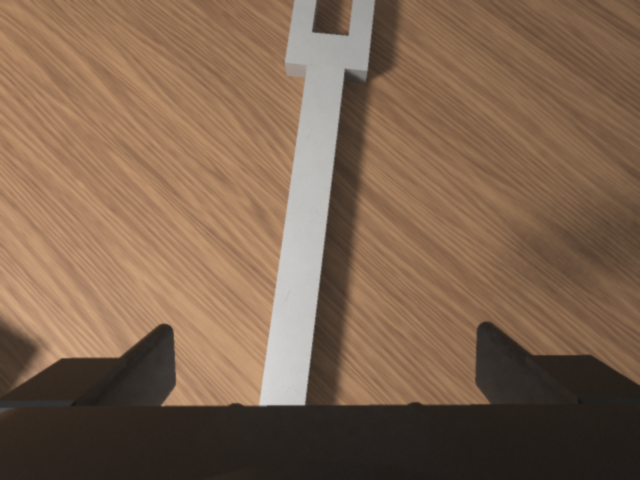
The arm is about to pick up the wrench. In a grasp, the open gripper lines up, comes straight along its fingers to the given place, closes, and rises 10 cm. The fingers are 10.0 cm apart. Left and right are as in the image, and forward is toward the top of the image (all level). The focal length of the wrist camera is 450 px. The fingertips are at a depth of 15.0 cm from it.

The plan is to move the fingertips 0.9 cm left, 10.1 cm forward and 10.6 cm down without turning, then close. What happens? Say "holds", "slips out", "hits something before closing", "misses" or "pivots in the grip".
holds

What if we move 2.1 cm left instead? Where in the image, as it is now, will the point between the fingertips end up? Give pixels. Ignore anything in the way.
[263, 356]

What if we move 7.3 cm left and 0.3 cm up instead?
[102, 356]

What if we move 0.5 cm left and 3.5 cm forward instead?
[309, 254]

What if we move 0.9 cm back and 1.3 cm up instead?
[325, 389]
